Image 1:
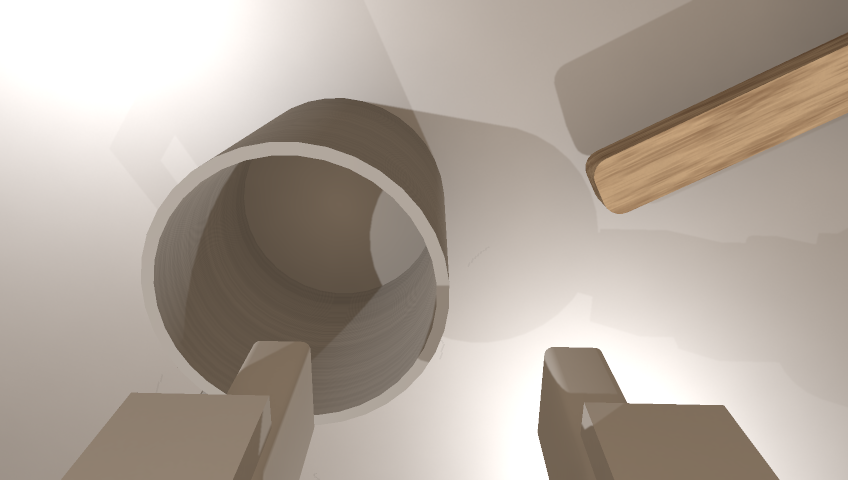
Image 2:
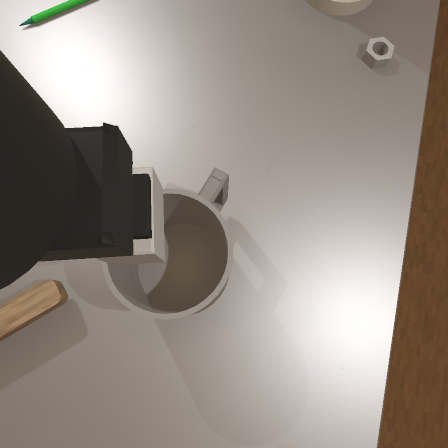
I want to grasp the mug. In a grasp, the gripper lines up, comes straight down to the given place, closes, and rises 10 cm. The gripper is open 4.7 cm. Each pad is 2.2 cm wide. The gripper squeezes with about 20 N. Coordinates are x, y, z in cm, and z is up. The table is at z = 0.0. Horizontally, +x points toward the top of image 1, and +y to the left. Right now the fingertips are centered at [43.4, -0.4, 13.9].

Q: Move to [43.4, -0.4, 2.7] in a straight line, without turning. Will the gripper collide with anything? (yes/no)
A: yes
